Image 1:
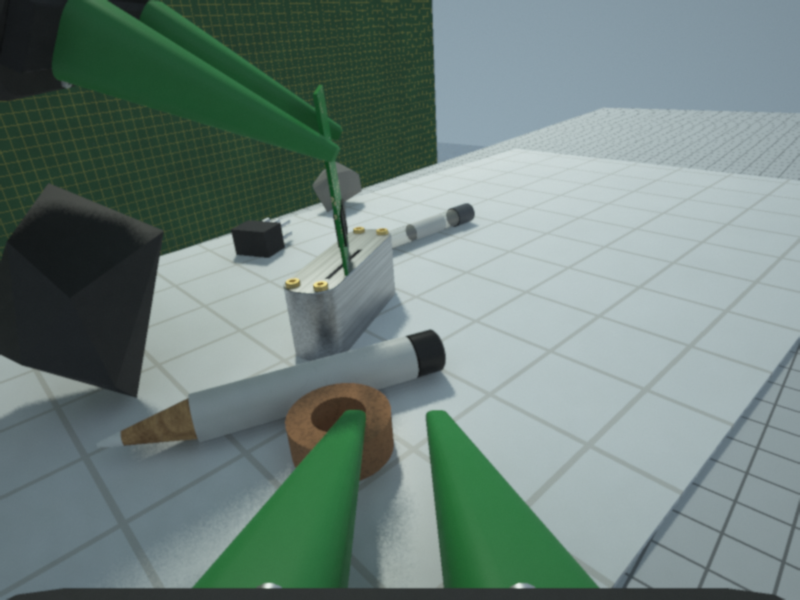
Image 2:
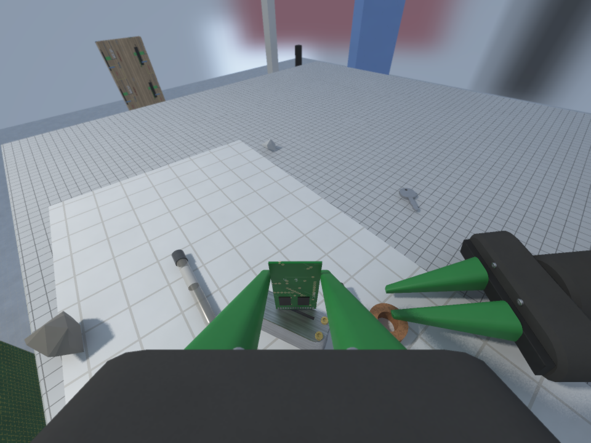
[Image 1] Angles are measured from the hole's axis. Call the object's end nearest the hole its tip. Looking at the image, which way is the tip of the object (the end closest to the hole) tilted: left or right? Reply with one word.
right

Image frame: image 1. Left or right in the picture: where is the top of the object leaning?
Left

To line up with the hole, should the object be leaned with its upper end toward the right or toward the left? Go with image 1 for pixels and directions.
Its upper end should be leaned toward the right.

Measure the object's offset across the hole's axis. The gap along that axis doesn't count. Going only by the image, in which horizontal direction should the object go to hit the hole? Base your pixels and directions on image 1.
Leftward

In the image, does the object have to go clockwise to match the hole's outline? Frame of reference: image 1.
Yes.

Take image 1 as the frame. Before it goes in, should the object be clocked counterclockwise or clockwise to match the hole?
clockwise

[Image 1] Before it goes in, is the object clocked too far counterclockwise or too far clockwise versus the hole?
counterclockwise
